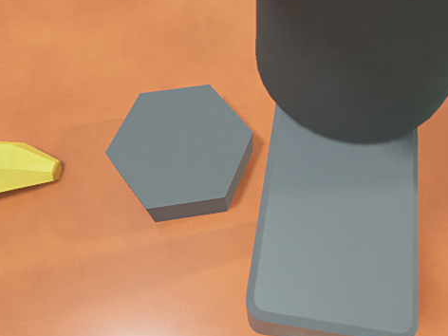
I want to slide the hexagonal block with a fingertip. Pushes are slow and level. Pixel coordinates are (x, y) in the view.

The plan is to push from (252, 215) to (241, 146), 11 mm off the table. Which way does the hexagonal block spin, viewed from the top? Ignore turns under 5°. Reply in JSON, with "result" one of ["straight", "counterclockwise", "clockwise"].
{"result": "counterclockwise"}
